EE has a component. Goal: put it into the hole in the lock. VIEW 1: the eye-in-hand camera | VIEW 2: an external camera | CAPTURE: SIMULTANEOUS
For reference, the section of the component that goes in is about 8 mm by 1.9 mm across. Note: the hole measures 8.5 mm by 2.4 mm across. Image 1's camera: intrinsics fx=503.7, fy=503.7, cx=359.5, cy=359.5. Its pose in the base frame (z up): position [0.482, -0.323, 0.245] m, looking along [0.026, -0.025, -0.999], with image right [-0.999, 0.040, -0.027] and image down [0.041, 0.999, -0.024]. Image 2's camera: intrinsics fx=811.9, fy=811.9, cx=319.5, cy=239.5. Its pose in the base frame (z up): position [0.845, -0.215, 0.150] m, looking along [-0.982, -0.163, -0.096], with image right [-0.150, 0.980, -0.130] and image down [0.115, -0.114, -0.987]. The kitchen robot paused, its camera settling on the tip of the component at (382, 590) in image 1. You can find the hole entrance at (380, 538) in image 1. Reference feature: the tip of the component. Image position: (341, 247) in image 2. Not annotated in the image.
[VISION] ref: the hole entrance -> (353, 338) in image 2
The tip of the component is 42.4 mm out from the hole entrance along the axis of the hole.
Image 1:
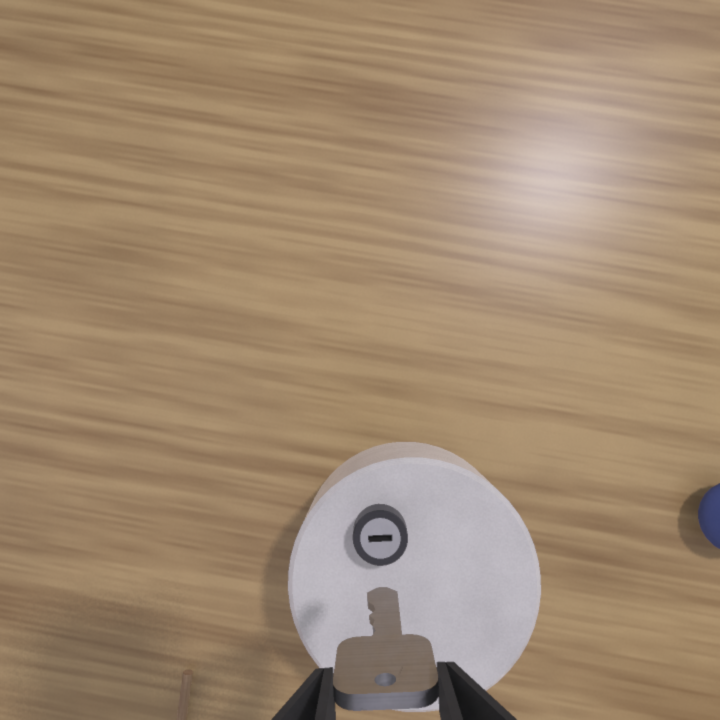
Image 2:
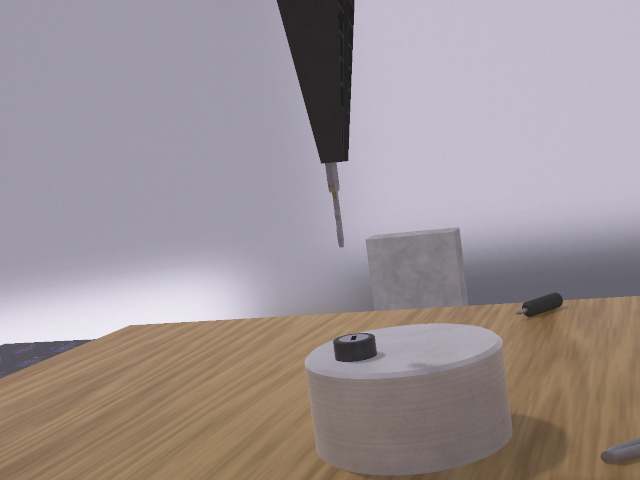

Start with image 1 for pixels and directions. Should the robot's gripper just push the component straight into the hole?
Yes. It's lined up and straight, so slide it straight in.
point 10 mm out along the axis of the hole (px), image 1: (380, 548)
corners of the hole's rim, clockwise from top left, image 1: (367, 535), (392, 534), (392, 541), (368, 542)
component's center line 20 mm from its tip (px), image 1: (383, 629)
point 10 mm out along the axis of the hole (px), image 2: (351, 316)
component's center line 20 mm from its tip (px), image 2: (336, 203)
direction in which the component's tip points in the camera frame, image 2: [0.13, 0.99, 0.10]
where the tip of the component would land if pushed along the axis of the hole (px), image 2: (353, 338)
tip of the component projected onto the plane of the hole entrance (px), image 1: (380, 538)
